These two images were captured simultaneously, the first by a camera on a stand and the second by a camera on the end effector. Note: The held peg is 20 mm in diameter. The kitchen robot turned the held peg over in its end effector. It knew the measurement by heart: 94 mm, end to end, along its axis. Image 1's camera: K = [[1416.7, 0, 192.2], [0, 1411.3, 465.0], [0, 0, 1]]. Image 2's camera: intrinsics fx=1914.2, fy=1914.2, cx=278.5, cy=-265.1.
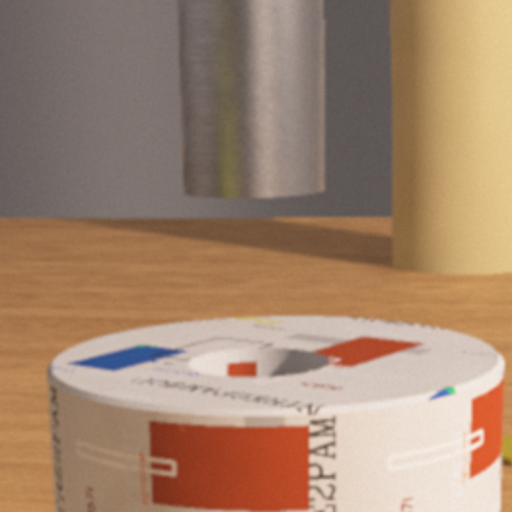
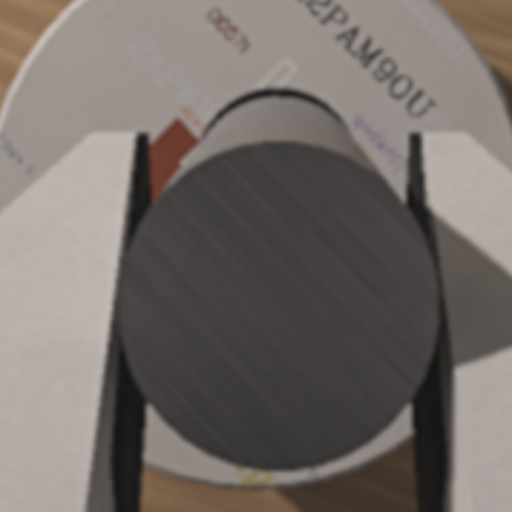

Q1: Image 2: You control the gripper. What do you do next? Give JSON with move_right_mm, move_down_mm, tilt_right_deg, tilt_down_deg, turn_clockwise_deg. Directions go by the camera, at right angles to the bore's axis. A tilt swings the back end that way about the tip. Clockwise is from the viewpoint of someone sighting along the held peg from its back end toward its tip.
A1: {"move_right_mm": -0.2, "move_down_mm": -0.1, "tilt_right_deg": 0, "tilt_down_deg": 0, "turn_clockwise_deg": 0}
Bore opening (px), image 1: (258,362)
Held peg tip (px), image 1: (254,191)
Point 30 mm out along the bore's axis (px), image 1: (254,153)
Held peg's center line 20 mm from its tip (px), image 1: (251,44)
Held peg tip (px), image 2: (279,188)
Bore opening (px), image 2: (277,172)
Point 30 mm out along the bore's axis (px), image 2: (277,191)
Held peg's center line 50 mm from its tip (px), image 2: (279,233)
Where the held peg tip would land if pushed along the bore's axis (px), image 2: (279,173)
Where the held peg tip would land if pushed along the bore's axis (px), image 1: (257,361)
